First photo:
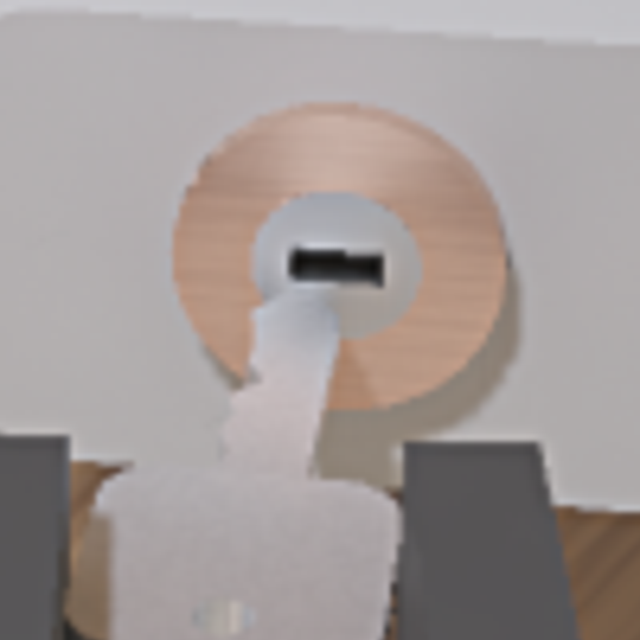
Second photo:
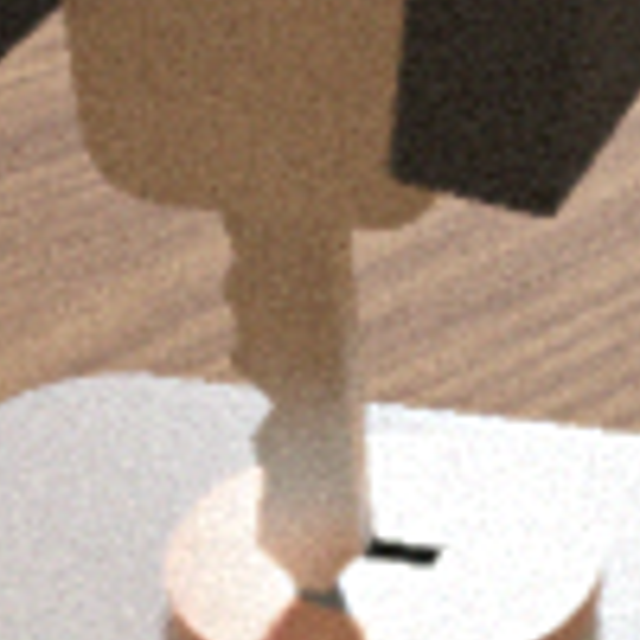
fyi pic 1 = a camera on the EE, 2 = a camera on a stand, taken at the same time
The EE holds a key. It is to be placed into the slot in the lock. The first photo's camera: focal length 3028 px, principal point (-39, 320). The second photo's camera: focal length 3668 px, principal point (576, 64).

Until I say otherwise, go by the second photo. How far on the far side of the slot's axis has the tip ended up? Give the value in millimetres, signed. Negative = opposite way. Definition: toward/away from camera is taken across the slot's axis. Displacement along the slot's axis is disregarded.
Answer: -2.4

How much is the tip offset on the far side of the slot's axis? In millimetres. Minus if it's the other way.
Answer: -2.4

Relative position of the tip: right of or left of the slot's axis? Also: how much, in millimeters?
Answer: 3.9 mm left

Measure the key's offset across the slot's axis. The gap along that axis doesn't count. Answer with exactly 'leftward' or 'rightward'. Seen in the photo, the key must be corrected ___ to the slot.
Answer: rightward

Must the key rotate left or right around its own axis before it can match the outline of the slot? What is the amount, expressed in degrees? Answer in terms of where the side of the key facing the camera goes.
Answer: 0°

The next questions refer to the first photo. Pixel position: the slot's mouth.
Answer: (336, 266)

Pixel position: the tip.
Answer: (299, 307)

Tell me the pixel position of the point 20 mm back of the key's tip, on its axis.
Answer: (265, 453)

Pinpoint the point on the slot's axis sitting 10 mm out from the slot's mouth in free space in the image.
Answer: (321, 331)

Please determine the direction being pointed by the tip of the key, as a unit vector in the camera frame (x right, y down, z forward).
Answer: [0.21, -0.52, 0.83]

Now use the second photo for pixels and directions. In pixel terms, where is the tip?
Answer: (317, 577)

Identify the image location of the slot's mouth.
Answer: (384, 551)

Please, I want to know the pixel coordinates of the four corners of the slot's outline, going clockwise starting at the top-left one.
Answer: (335, 529), (450, 545), (434, 572), (318, 556)

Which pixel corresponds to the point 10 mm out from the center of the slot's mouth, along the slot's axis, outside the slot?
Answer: (372, 403)

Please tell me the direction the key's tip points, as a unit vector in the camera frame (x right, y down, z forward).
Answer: [0.05, 0.88, 0.47]

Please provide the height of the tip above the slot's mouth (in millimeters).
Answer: 0.2

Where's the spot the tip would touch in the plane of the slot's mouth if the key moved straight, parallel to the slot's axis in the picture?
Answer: (318, 580)

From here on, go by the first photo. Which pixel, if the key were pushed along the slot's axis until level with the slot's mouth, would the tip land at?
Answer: (299, 306)

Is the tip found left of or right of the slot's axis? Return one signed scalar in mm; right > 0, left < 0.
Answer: -2.0

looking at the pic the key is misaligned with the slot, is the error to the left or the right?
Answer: to the left
